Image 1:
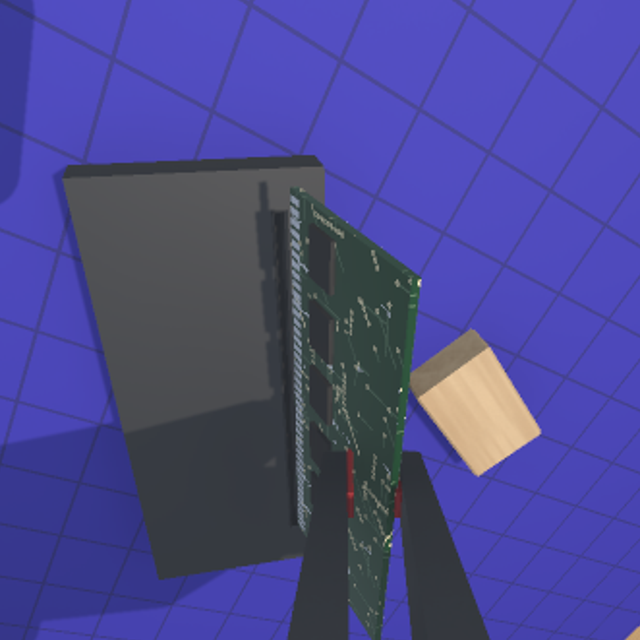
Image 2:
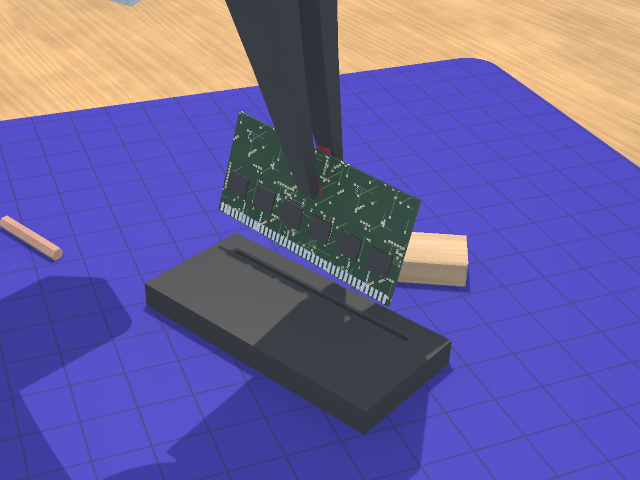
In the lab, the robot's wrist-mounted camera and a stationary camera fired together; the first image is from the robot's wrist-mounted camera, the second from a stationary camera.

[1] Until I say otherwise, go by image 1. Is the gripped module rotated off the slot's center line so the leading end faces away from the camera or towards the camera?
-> Towards
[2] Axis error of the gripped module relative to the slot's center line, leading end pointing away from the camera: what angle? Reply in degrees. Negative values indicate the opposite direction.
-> -7
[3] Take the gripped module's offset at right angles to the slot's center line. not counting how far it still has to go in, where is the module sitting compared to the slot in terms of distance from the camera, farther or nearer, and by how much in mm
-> nearer, 8.8 mm
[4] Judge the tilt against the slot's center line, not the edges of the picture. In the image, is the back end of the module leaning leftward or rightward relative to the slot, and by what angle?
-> Rightward, 13°
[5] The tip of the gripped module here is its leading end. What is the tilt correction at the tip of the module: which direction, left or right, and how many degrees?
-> Right, 13°
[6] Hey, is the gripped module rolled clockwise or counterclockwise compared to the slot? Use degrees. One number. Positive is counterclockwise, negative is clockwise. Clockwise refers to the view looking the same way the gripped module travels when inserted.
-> 0
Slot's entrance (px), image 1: (288, 396)
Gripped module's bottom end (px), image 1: (297, 387)
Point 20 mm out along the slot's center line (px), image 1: (303, 441)
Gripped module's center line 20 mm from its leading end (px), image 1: (338, 437)
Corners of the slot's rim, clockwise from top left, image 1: (274, 222), (284, 221), (299, 522), (291, 523)
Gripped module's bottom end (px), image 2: (299, 255)
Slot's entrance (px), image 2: (316, 291)
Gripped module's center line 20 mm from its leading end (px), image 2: (311, 207)
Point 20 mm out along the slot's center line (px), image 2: (317, 247)
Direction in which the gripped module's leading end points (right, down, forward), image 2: [-0.23, 0.89, 0.39]
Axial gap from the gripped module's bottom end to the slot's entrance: 12.1 mm
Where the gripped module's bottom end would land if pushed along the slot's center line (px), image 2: (298, 281)
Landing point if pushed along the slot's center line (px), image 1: (288, 362)
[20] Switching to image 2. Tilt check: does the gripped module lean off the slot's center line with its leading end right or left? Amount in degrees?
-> 12° left
